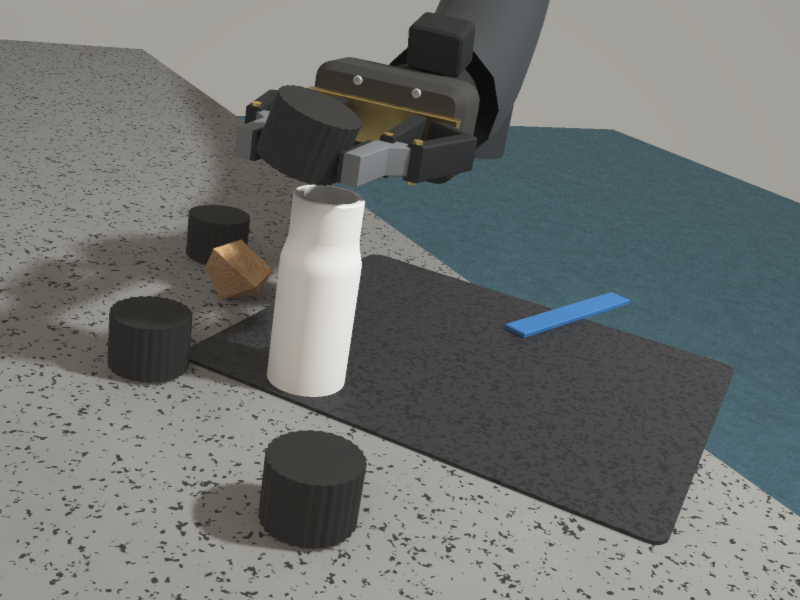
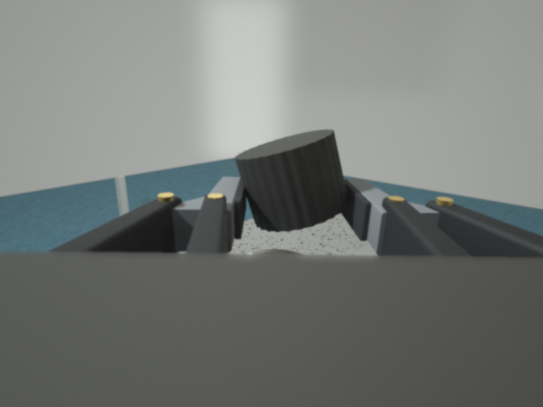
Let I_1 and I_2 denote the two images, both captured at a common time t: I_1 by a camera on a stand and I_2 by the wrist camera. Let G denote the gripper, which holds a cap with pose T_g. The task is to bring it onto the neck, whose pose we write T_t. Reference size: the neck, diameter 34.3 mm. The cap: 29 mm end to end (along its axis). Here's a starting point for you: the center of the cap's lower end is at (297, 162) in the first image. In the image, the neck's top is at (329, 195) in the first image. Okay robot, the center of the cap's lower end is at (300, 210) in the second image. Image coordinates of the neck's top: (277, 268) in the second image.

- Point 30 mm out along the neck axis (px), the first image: (337, 133)
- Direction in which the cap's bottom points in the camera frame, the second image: [0.27, 0.92, 0.29]
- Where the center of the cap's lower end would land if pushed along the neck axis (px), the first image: (293, 198)
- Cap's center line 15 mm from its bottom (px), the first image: (309, 133)
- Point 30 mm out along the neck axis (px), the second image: (279, 192)

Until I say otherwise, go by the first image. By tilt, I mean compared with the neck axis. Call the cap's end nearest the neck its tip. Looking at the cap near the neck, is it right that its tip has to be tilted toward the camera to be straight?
Yes

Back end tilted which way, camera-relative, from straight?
Toward the camera.

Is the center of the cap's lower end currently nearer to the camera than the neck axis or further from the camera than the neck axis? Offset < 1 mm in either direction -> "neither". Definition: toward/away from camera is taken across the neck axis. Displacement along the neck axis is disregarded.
Nearer

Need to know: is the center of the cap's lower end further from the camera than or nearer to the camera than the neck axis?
Nearer
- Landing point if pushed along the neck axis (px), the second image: (298, 247)
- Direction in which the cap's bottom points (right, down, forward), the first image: [-0.41, 0.80, 0.44]

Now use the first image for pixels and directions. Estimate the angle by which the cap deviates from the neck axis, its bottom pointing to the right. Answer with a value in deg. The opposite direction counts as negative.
-15

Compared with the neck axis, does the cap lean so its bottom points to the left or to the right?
Left
